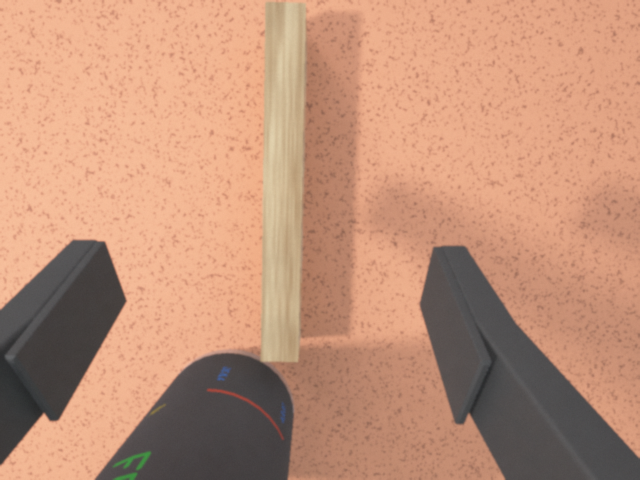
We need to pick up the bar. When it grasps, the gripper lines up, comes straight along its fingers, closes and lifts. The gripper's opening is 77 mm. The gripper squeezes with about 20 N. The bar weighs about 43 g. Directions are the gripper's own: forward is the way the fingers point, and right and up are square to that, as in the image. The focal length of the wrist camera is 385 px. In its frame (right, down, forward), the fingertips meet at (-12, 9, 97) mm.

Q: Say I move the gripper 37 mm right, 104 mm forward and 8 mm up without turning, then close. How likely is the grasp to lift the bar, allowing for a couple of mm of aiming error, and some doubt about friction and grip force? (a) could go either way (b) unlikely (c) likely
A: b

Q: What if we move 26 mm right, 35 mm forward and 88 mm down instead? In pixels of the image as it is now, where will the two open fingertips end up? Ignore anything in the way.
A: (262, 370) and (429, 372)

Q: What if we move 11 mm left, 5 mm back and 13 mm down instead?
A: (81, 322) and (380, 326)

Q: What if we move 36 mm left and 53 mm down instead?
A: (51, 395) and (287, 397)
